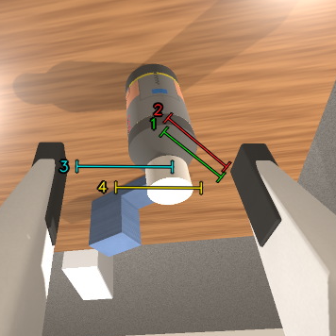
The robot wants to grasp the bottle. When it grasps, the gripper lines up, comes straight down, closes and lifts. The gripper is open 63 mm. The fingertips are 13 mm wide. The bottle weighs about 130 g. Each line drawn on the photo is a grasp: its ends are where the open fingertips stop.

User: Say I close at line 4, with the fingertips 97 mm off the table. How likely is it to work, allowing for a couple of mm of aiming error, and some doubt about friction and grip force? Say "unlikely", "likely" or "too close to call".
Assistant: unlikely
